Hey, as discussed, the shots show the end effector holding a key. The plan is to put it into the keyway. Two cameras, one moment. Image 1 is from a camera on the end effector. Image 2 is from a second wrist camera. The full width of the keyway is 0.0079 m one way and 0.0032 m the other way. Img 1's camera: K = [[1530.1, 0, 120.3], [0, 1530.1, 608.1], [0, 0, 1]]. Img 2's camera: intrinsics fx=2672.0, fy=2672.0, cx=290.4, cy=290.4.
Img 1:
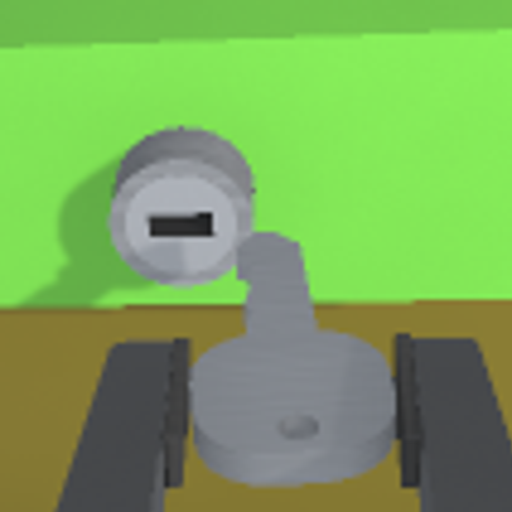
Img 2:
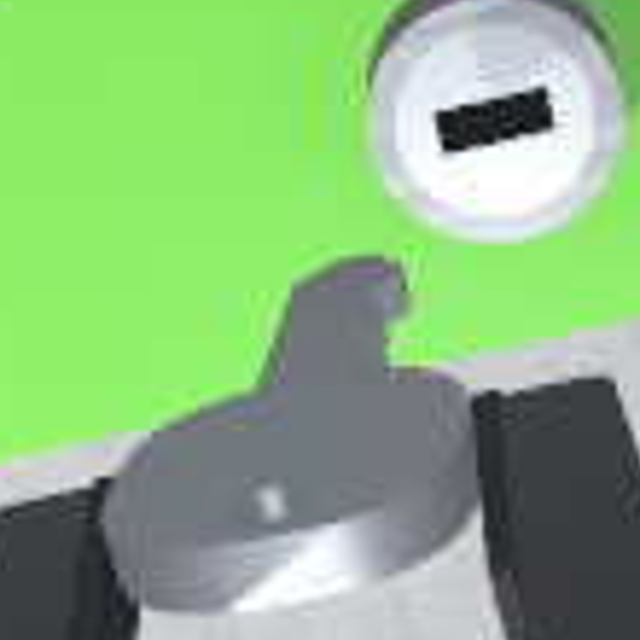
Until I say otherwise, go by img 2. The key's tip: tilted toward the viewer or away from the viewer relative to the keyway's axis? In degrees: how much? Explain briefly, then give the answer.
Tip at [361, 275]
30 mm back along its center line: [296, 481]
If it were straight, that would be at [352, 467]
The difference has a component of 14.0 px away from the viewer
At about 16.83 px/mm, that's 14.0 / 16.83 = 0.8 mm
Its rear end leans asin(0.8 / 30) = 2° that way, so its tip points toward the viewer
Answer: 2° toward
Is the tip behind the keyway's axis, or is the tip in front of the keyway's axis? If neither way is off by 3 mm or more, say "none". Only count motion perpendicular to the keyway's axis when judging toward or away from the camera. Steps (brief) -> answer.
Img 2: tip at [361, 275], keyway at [494, 120]
Img 1: tip at [263, 242], keyway at [181, 225]
Let g be the gap along the axis, d the offset away from img 2's camera, and s the offset to the right in img 2
s ≈ -9.0 mm
In img 2 it looks 9.0 mm out along the axis: 0.29 g + 0.95 d + 0.08 s = 9.0
In img 1 it looks 1.0 mm out along the axis: 0.52 g - 0.85 d - 0.07 s = 1.0
Solving: g = 11.6 mm, d = 6.7 mm
Answer: behind
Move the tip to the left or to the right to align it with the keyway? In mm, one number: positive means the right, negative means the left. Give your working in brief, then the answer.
Tip at [361, 275], keyway at [494, 120]
Gap along the axis ≈ 11.7 mm
Pushed straight in, it lands at [364, 216]
Its miss has a component of 132.1 px to the left
Scale that way ≈ 14.69 px/mm
Offset = 132.1 / 14.69 = 9.0 mm
Answer: 9.0
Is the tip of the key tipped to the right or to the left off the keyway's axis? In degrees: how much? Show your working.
Tip at [361, 275]
30 mm back along its center line: [296, 481]
If it were straight, that would be at [352, 467]
The difference has a component of 56.7 px to the left
At about 18.43 px/mm, that's 56.7 / 18.43 = 3.1 mm
Its rear end leans asin(3.1 / 30) = 6° that way, so its tip points to the right
Answer: 6° right
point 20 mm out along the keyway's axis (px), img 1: [171, 319]
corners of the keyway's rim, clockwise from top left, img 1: [147, 214], [213, 213], [213, 236], [149, 237]
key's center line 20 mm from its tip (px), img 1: [281, 344]
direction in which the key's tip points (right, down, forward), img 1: [-0.02, -0.70, 0.71]
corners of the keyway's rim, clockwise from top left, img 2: [432, 112], [546, 85], [556, 129], [443, 155]
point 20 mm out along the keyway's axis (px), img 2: [504, 217]
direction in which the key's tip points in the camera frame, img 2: [0.14, -0.38, 0.91]
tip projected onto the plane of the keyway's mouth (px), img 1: [265, 189]
